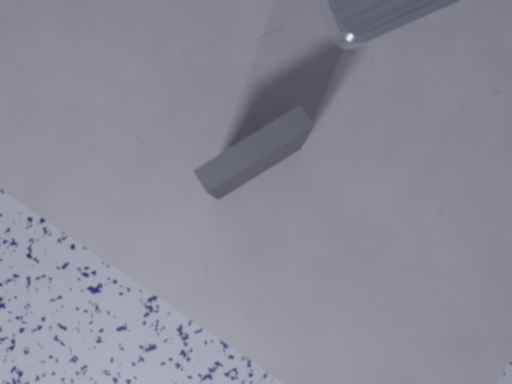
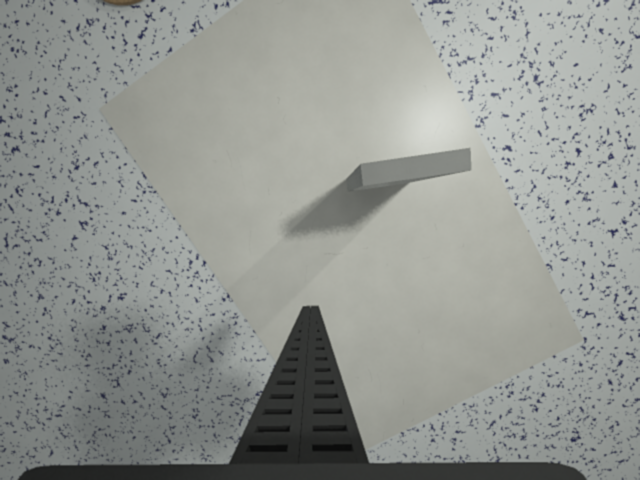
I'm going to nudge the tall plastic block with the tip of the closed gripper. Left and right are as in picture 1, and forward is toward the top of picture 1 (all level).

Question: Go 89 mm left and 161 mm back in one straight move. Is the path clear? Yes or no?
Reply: Yes
